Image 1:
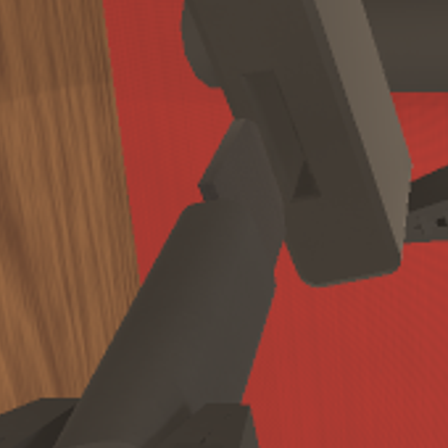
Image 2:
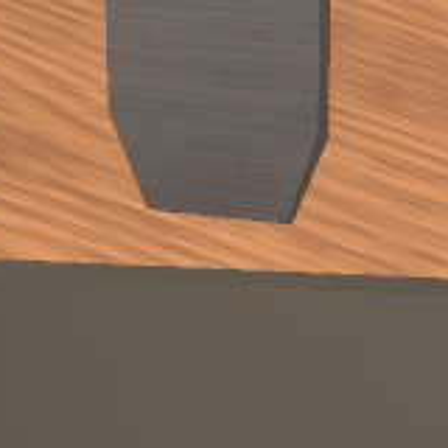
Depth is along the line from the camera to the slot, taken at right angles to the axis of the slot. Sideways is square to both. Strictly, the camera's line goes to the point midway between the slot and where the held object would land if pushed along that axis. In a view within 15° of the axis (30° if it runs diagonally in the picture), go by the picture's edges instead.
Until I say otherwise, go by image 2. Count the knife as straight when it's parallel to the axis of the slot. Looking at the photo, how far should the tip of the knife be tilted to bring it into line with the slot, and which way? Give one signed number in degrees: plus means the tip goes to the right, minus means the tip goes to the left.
2.2°
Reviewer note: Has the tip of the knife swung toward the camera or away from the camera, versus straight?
The tip has swung 3.5° away from the camera.
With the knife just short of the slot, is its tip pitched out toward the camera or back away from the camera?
Back away from the camera
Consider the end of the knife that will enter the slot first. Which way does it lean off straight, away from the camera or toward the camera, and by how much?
Away from the camera, 3.5°
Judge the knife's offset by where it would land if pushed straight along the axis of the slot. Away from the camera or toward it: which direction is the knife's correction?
Toward the camera.
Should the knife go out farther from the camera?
No
